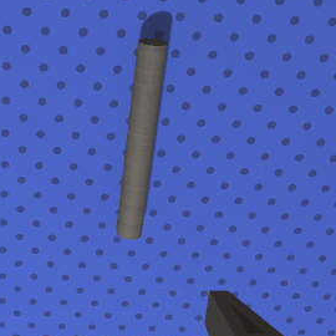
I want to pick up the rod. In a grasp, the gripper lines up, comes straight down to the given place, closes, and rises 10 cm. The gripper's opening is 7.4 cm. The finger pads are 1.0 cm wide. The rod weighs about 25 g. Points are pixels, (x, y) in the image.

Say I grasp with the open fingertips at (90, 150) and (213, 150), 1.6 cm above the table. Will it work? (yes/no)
no
